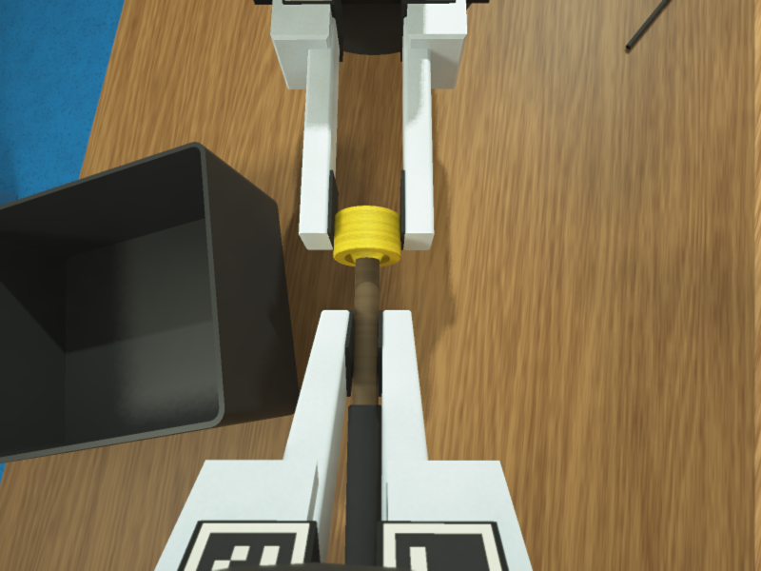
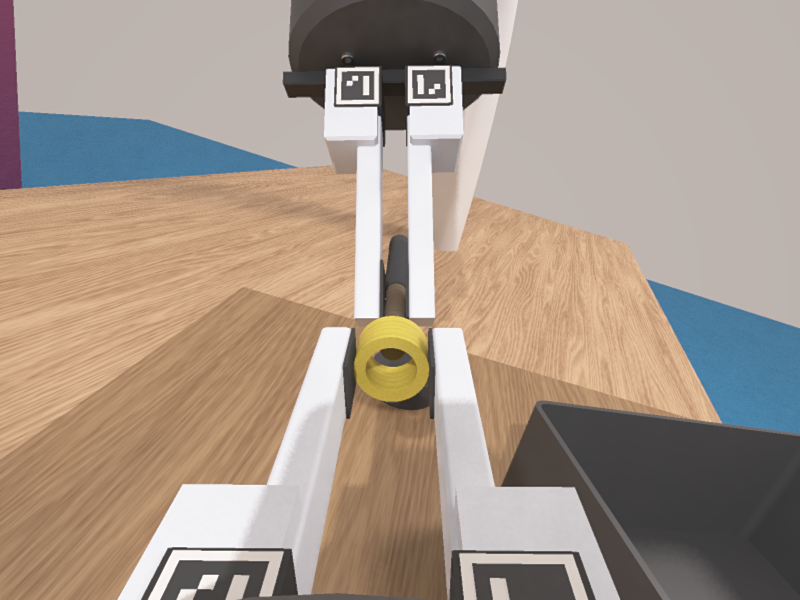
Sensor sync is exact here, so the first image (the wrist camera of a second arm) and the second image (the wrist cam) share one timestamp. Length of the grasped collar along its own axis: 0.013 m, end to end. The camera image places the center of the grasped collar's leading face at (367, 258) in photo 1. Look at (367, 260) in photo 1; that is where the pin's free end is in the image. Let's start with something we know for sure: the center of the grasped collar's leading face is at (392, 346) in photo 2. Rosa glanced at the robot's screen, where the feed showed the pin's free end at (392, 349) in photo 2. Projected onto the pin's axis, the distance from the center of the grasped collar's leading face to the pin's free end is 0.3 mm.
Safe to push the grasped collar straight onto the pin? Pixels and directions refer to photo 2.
Yes. It's lined up and straight, so push it straight on.
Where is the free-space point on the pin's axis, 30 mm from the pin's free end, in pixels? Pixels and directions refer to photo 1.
(368, 172)
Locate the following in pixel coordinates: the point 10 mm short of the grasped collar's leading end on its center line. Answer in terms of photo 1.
(367, 228)
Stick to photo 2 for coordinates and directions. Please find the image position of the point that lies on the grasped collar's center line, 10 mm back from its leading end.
(391, 364)
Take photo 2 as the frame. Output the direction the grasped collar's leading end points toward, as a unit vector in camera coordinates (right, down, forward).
[0.02, -0.41, 0.91]
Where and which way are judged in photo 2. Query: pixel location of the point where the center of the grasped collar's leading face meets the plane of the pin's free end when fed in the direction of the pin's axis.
(392, 346)
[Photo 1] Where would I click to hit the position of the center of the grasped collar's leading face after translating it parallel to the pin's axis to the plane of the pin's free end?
(367, 259)
